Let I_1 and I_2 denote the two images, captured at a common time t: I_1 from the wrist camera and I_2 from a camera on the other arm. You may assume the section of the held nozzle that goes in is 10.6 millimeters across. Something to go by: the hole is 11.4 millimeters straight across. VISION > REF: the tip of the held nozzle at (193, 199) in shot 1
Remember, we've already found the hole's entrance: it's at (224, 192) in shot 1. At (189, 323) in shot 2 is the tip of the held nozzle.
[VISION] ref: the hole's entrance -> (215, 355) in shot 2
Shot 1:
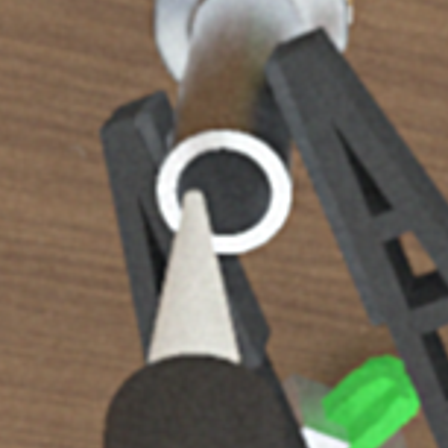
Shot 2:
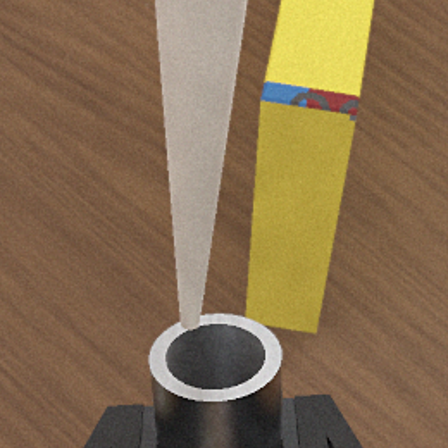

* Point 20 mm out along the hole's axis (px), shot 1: (212, 270)
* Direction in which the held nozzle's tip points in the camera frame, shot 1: [-0.06, -0.48, 0.87]
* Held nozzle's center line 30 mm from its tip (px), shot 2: (198, 89)
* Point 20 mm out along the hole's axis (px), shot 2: (207, 210)
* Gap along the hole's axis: 3 mm
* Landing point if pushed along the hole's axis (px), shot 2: (191, 346)
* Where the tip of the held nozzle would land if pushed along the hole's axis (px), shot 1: (195, 187)
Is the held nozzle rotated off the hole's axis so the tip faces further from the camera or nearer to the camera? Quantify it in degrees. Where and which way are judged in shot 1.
Further, 2°
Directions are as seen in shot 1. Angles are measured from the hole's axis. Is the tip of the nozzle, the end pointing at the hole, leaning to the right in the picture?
No
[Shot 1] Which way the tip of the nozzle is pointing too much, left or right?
It points too much to the left.
